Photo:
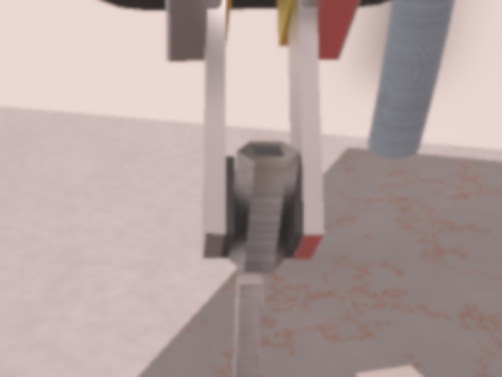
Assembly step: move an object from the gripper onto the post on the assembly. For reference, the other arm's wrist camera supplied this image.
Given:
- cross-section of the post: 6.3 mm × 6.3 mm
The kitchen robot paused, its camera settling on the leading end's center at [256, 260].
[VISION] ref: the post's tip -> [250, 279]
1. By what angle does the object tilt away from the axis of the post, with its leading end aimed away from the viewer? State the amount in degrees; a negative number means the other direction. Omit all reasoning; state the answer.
12
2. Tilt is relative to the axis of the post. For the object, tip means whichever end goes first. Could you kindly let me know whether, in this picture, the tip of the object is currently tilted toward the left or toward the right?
The tip is tilted toward the left.
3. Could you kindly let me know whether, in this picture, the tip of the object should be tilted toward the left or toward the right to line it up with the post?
The tip should be tilted toward the right.
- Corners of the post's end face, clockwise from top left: [236, 275], [260, 275], [264, 283], [239, 284]
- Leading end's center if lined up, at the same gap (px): [251, 264]
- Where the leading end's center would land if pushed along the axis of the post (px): [255, 276]
